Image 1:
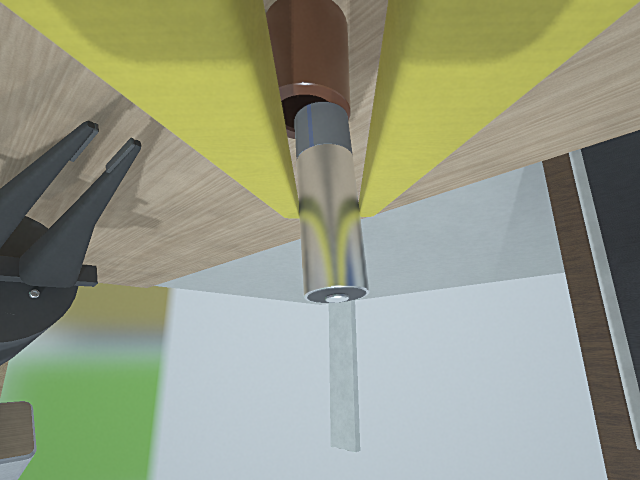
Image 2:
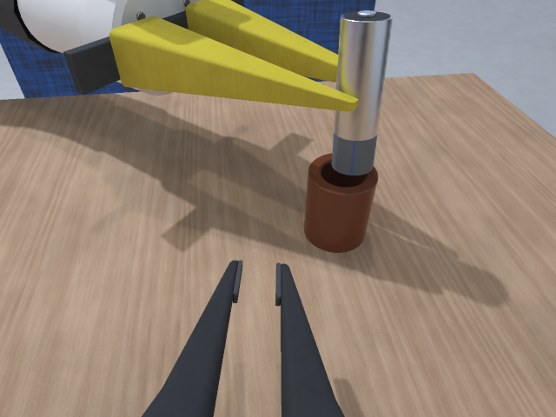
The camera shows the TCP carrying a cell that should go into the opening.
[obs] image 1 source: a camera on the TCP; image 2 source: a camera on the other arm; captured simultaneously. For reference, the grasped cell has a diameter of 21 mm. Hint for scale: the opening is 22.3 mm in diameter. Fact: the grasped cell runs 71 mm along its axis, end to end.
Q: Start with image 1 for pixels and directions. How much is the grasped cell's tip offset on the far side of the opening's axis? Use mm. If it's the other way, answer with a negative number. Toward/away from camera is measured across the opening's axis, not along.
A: 1.5
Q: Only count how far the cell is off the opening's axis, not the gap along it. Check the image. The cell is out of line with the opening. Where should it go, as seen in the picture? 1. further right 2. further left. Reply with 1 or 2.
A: 2
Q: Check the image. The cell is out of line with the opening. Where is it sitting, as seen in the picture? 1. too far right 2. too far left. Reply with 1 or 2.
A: 1
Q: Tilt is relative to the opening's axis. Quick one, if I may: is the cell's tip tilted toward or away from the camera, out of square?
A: Away
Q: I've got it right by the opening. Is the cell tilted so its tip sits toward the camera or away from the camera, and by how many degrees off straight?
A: Tip away from the camera, 6°
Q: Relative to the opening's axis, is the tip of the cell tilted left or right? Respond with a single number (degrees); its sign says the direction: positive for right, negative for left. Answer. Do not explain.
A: -3
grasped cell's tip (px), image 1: (321, 120)
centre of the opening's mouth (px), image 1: (305, 115)
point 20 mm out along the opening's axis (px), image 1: (305, 161)
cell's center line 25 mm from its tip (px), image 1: (326, 175)
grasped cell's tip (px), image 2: (352, 165)
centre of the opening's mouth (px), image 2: (343, 172)
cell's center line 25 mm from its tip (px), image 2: (356, 119)
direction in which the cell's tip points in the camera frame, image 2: [0.03, 0.81, 0.59]
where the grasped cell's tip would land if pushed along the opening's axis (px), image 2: (351, 167)
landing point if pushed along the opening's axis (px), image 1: (321, 117)
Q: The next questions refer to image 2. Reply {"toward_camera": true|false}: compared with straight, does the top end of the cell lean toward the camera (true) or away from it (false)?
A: {"toward_camera": false}
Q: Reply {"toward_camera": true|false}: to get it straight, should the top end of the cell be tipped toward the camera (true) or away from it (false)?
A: {"toward_camera": true}
